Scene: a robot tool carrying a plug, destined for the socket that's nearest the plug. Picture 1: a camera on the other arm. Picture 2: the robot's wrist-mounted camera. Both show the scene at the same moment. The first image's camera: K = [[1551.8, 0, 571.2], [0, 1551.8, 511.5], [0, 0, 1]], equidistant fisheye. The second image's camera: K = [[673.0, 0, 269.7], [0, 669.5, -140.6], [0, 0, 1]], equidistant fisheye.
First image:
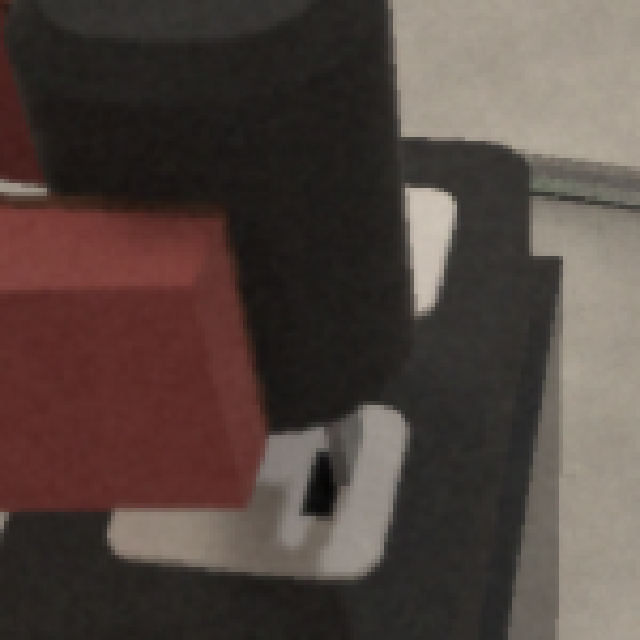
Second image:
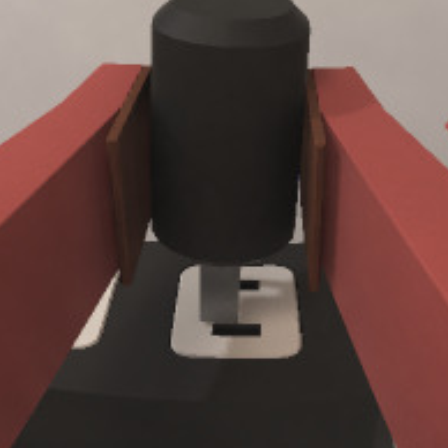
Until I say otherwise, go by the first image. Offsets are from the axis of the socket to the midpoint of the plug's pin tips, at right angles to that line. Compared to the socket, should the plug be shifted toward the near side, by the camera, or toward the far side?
Toward the near side, 1.8 mm.

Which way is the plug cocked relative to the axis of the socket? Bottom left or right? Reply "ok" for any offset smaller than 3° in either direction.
ok

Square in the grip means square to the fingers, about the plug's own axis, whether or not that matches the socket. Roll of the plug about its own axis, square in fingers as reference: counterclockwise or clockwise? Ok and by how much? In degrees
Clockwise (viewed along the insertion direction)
0°

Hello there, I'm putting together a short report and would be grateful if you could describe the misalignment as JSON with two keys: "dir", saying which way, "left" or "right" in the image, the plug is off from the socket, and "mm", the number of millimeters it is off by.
{"dir": "right", "mm": 2.8}

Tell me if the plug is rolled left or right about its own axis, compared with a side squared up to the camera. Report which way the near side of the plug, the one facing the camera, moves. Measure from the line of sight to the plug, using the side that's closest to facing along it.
Left

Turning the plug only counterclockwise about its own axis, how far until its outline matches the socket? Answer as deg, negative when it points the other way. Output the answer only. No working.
1

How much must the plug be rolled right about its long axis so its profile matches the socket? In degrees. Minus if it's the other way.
1

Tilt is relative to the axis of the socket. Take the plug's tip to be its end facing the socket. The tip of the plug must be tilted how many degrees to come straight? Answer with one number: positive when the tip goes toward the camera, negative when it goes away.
+3°

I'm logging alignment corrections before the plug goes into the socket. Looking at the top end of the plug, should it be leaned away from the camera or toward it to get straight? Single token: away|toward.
away
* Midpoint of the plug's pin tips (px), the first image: [284, 454]
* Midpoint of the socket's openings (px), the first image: [258, 477]
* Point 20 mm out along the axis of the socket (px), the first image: [225, 328]
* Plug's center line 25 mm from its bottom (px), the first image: [245, 270]
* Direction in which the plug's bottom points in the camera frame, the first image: [-0.02, 0.57, 0.82]
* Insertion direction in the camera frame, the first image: [-0.02, 0.61, 0.79]
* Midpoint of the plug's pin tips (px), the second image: [220, 298]
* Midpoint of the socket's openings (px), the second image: [236, 307]
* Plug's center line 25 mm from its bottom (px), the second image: [225, 181]
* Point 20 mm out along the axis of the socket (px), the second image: [235, 215]
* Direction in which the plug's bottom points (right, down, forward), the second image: [-0.05, 1.00, 0.03]
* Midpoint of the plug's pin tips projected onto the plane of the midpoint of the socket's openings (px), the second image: [221, 300]
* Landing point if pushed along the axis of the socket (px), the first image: [284, 456]
